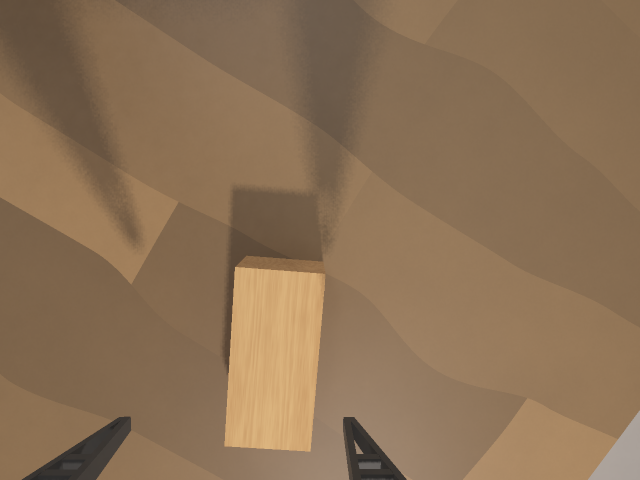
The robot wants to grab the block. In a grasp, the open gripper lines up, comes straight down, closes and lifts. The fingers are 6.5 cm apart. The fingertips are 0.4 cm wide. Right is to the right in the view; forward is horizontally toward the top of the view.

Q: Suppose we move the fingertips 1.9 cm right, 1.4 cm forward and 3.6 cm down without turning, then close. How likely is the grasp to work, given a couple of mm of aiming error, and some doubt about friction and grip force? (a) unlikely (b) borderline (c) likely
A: c
